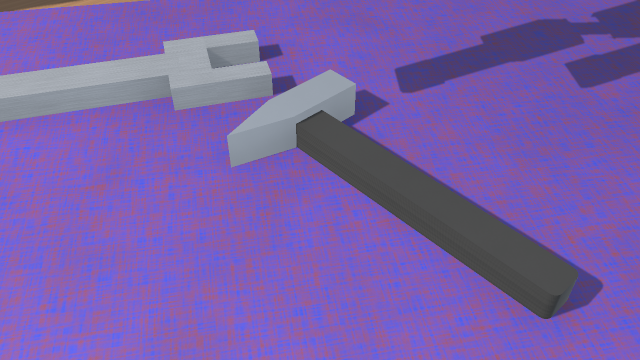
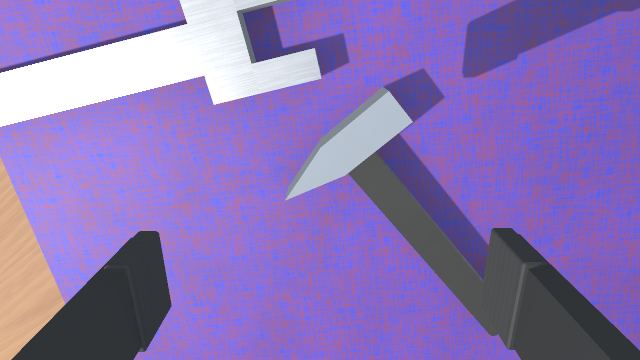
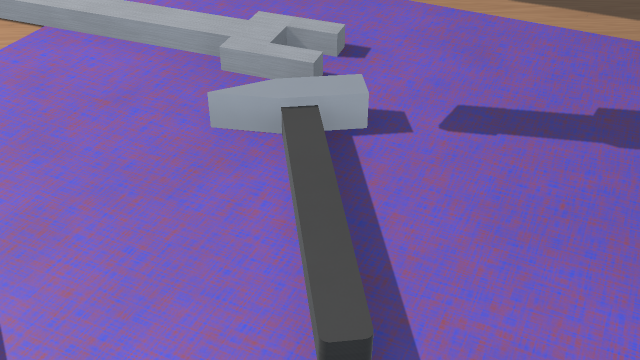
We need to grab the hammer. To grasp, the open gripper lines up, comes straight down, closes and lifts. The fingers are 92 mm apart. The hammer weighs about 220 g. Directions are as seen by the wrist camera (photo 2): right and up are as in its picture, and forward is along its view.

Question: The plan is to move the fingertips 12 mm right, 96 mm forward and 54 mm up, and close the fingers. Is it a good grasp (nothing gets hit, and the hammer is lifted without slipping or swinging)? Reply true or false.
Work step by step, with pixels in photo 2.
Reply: Open fingertips: [259, 128] and [429, 126]
Their height above the table: 10 mm
Way in: clear.
The fingers overlap it by 11 mm from their tips.
Width at the pads: 46 mm
Once gripped, the pads press on it head-on.
Weight: about 220 g
Center of mass: [360, 154], 14 mm horizontally from the middle of where it's gripped
The pads can hold that.
Answer: true
